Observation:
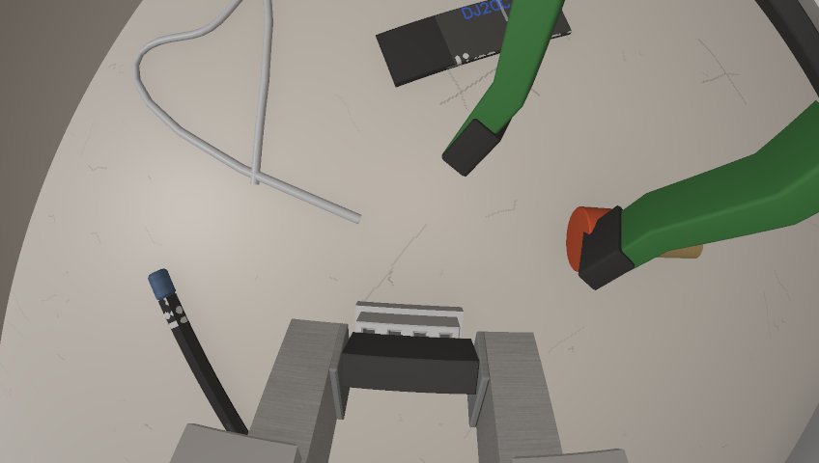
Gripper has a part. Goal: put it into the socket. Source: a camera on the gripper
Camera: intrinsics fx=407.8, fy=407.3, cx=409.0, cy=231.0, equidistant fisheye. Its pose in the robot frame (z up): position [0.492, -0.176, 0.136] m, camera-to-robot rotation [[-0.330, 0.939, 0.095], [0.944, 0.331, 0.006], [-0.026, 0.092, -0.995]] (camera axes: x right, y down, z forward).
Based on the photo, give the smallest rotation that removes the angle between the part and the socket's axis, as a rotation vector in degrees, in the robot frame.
[0, 2, 0]
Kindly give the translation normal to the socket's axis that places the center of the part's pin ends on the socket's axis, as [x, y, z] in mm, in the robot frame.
[0.7, -1.2, 0.0]
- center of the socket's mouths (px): [407, 337]
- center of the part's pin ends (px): [411, 339]
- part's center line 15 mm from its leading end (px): [410, 356]
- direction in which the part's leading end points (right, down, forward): [0.02, -0.06, 1.00]
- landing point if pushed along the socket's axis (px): [411, 336]
